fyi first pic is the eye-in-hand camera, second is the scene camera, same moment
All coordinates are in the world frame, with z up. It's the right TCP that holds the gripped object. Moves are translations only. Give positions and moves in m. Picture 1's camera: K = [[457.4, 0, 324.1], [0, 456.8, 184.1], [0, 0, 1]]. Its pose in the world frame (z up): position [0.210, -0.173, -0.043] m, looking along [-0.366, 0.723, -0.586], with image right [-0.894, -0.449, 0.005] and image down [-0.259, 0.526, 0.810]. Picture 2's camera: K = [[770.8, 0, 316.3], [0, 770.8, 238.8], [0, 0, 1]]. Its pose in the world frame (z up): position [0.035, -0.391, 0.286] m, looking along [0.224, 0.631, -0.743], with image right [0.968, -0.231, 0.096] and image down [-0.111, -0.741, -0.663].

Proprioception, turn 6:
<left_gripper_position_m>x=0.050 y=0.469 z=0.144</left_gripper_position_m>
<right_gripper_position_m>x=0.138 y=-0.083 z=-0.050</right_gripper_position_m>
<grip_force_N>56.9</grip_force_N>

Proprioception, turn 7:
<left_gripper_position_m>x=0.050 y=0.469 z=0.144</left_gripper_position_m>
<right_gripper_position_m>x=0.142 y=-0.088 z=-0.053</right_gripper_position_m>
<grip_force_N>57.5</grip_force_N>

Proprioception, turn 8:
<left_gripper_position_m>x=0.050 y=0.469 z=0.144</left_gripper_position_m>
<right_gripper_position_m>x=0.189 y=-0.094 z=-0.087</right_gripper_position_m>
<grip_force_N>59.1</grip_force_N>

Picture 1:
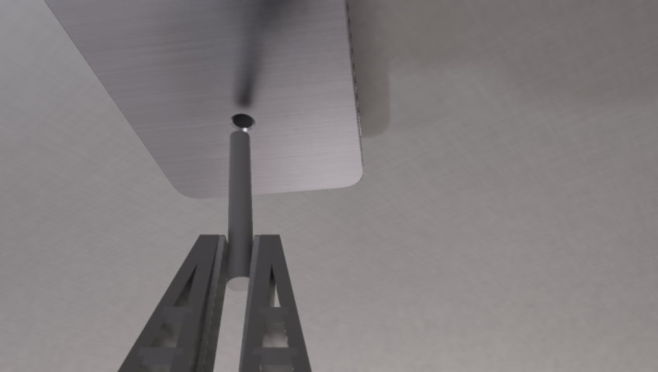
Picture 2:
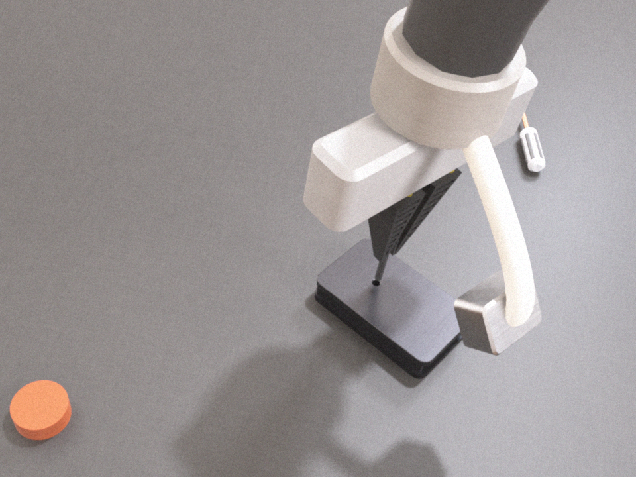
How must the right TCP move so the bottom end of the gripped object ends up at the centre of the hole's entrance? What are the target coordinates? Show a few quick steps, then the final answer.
Now at x=0.189 y=-0.094 z=-0.087
Move by x=0.000 y=0.001 z=-0.006
x: 0.189 + 0.000 = 0.189
y: -0.094 + 0.001 = -0.093
z: -0.087 - 0.006 = -0.093
Answer: x=0.189 y=-0.093 z=-0.093
